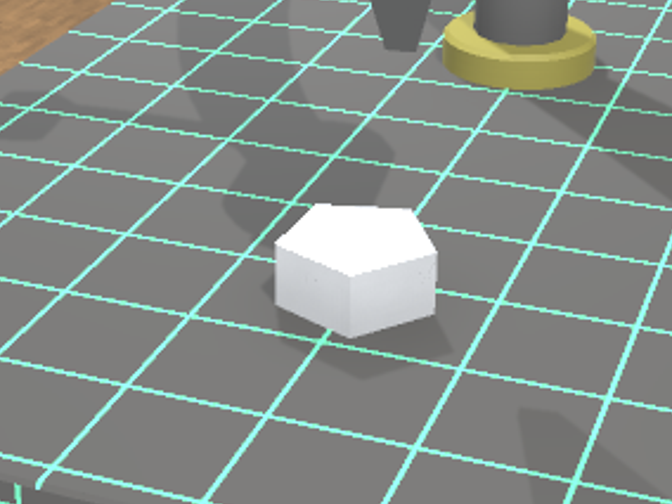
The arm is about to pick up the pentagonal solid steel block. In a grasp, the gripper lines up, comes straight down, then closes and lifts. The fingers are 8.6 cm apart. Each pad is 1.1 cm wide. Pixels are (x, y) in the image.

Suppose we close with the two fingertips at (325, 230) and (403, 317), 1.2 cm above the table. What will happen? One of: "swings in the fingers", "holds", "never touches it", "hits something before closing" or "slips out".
holds
